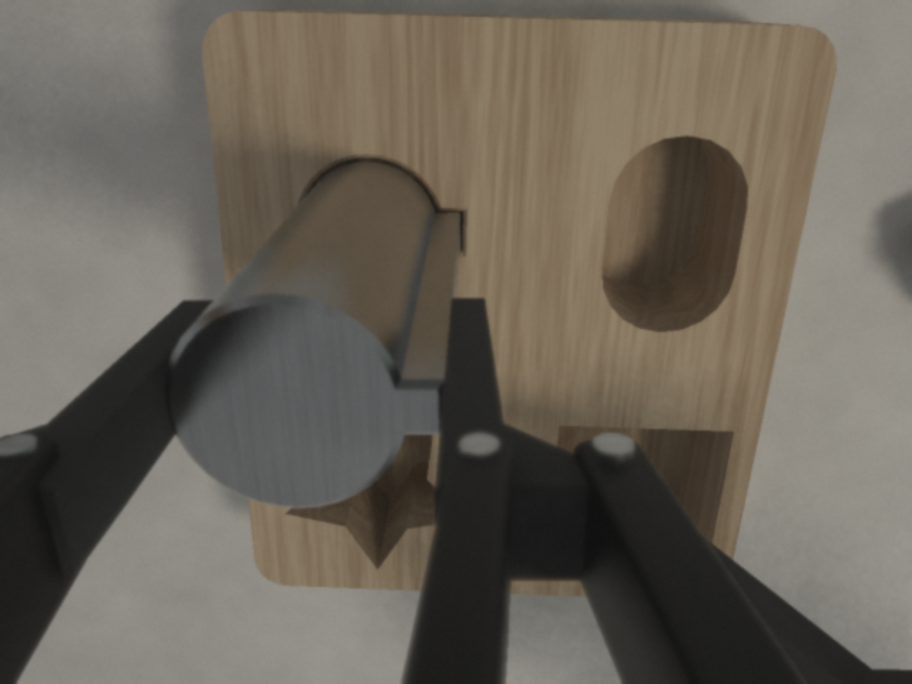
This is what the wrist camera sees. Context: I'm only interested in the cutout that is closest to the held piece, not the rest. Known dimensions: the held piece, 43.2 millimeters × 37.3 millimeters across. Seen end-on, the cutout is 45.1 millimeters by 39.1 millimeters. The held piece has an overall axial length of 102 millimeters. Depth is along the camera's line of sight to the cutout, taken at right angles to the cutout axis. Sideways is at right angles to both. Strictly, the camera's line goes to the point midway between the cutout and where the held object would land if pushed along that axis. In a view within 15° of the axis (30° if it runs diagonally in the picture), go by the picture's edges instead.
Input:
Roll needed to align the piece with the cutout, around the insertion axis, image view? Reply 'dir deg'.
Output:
cw 2.4
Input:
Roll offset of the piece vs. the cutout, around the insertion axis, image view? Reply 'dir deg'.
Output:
ccw 2.4
